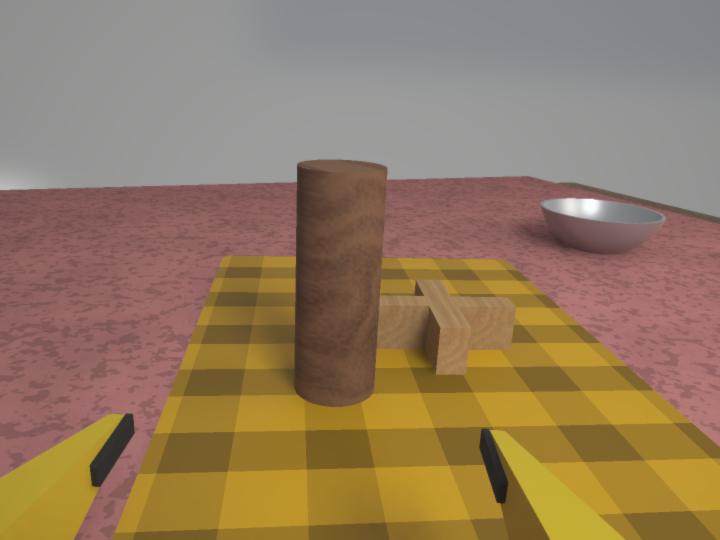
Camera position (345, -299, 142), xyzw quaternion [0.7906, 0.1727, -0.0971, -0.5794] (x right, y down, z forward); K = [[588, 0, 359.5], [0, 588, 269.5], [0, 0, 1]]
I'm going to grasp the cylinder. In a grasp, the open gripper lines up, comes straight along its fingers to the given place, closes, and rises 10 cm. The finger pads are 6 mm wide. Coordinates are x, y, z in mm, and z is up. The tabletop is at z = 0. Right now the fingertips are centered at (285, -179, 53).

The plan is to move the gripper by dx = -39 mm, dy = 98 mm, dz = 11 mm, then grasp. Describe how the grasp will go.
It slips out as the fingers close.

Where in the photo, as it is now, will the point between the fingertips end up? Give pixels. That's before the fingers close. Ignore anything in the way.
(333, 268)
